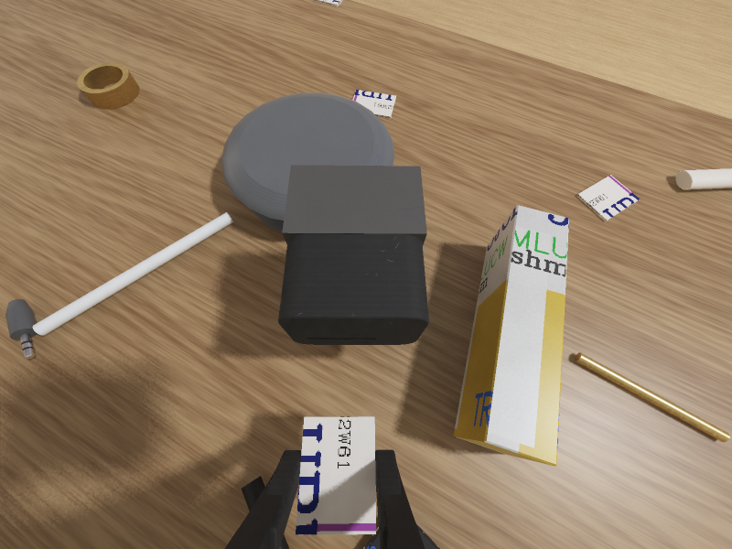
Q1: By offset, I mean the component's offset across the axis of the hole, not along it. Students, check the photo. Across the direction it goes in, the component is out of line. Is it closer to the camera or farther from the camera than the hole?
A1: Farther
